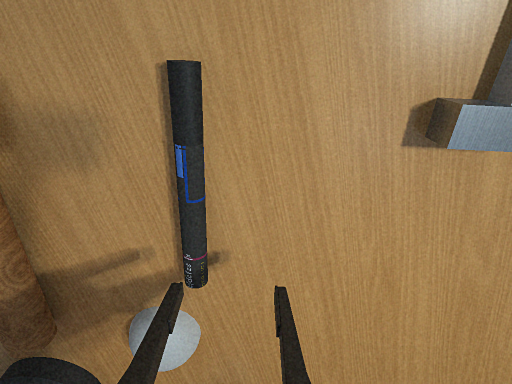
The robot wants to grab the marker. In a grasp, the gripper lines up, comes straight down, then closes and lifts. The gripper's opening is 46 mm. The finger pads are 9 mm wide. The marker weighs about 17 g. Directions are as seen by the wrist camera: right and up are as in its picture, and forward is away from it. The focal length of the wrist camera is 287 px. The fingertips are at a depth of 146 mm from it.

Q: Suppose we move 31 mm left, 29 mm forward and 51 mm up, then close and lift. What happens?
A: It's held firmly, and lifts cleanly.
